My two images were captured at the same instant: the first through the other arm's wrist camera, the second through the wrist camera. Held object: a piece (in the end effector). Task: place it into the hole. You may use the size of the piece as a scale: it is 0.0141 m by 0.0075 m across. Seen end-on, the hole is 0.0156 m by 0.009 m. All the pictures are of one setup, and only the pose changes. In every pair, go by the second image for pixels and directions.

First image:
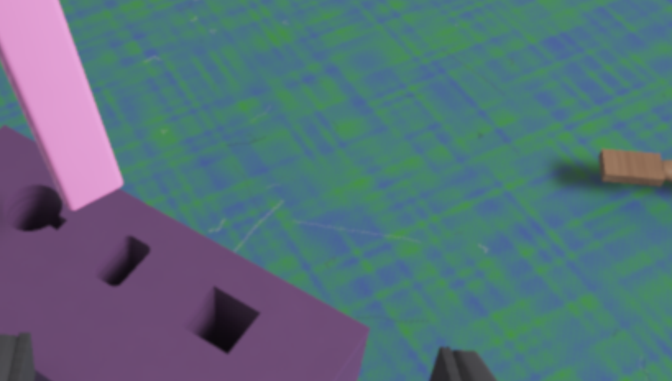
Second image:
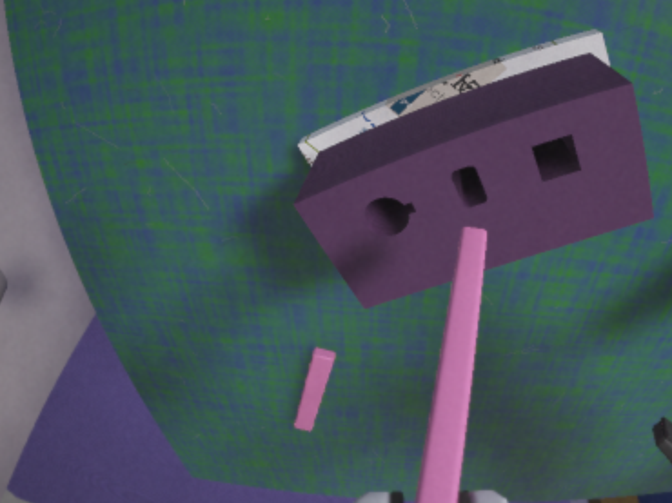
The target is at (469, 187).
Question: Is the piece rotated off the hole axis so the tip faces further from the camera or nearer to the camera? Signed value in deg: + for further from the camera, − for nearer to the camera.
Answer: -3
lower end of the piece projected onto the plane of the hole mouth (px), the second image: (466, 195)
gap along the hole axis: 2.93 cm

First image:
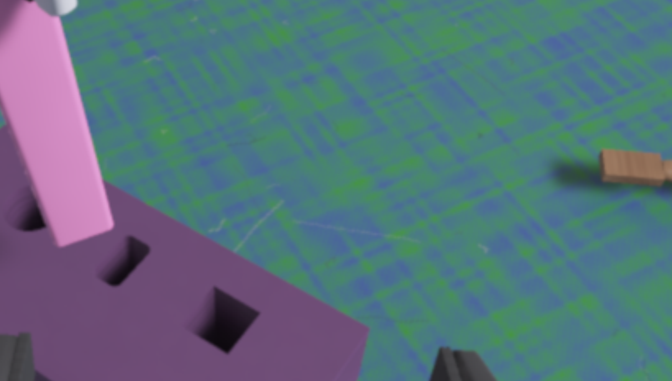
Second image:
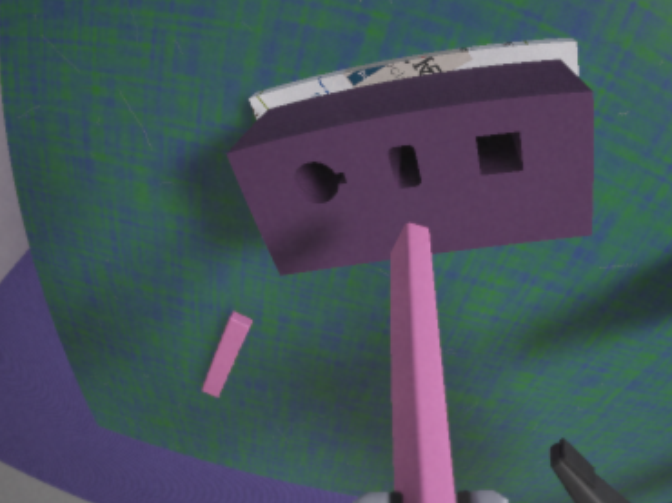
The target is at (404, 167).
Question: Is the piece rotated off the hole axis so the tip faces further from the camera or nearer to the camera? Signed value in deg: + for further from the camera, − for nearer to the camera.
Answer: -4
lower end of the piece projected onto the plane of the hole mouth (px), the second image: (414, 195)
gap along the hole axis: 2.73 cm
